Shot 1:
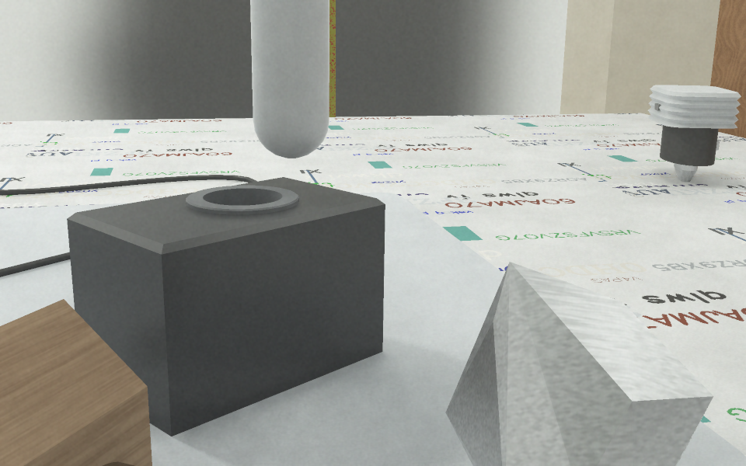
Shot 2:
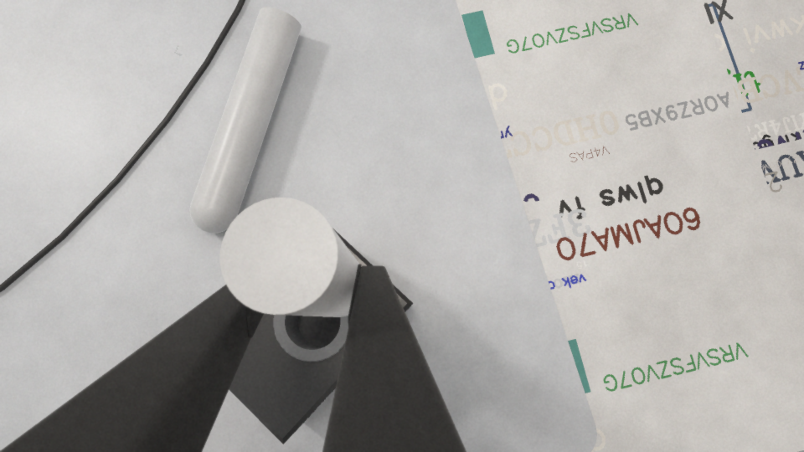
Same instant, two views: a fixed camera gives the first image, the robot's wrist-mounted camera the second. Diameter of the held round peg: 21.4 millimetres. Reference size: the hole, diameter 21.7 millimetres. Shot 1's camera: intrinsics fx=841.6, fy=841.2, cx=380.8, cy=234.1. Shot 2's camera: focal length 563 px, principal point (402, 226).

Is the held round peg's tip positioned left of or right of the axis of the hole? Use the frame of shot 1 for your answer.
Right
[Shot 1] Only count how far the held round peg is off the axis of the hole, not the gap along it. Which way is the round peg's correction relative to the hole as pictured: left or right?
Left
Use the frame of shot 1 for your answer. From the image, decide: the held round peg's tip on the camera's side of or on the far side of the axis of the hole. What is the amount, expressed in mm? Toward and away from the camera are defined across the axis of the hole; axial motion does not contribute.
Far side, 10.3 mm
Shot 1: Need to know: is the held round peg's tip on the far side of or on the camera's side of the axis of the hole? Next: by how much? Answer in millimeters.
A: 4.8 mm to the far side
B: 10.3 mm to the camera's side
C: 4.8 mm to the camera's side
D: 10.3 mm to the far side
D
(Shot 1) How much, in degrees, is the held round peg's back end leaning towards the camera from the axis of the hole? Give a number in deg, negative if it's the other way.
0
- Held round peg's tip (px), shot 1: (291, 157)
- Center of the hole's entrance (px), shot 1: (242, 196)
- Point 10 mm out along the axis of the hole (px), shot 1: (241, 160)
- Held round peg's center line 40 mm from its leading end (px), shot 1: (290, 12)
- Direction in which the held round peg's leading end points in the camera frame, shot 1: [-0.02, 0.96, 0.26]
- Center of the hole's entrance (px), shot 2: (312, 321)
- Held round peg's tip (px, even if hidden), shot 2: (342, 288)
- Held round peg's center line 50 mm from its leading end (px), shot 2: (324, 278)
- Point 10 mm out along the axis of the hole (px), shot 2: (308, 321)
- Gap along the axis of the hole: 9.0 mm
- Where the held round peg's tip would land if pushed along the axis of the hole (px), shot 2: (344, 289)
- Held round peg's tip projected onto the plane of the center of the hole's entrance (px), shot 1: (292, 188)
